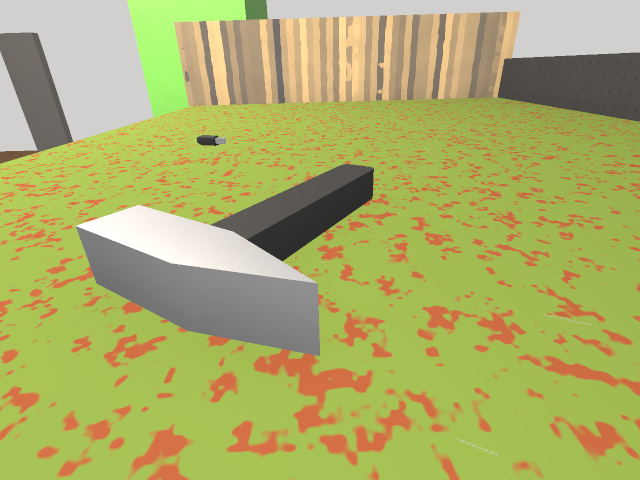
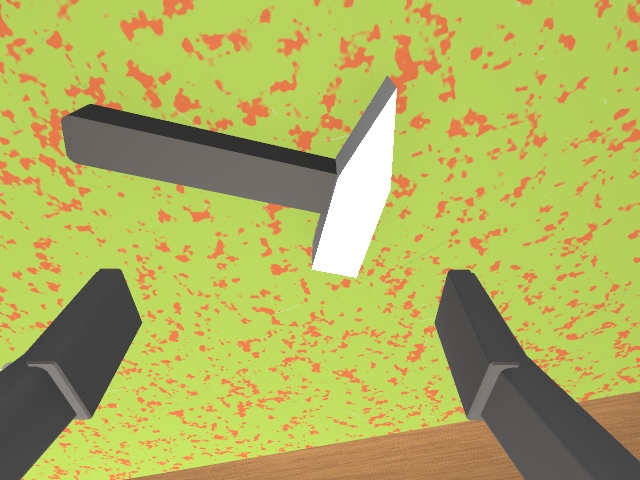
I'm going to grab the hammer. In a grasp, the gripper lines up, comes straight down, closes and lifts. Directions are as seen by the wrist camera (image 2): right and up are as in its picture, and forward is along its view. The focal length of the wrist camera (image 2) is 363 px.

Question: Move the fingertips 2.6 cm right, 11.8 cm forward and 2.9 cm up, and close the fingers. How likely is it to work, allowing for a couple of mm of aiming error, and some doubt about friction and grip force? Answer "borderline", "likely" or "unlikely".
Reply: borderline
